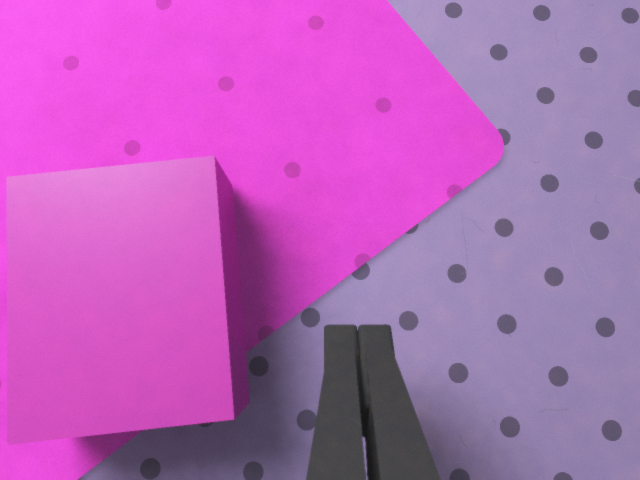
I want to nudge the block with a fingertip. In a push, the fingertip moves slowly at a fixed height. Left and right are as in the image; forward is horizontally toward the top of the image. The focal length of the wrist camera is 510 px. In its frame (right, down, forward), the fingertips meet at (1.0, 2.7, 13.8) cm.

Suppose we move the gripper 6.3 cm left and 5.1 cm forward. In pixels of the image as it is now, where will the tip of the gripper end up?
(134, 161)

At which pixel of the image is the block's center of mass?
(135, 296)

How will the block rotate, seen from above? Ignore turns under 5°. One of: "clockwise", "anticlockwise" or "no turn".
anticlockwise
